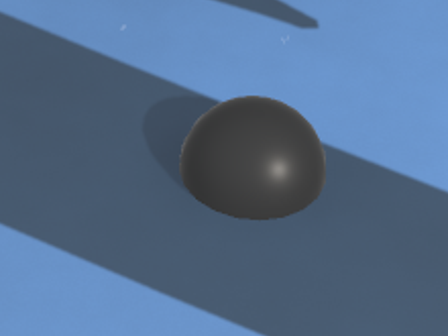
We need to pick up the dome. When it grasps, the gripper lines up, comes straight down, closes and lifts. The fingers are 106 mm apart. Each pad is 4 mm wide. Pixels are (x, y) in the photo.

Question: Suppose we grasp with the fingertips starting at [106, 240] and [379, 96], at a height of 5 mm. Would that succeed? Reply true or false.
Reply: true
